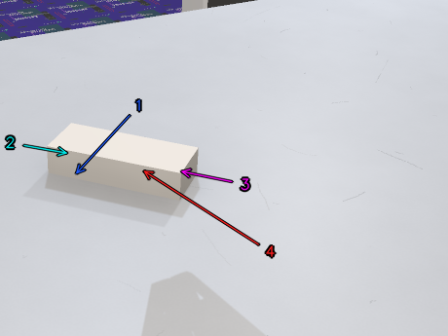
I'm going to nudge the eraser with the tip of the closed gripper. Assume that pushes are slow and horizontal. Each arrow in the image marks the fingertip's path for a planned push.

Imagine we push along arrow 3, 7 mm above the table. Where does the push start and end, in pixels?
From (231, 181) to (182, 171)

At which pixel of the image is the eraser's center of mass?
(123, 160)

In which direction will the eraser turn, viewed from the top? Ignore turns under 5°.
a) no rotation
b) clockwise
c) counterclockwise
a
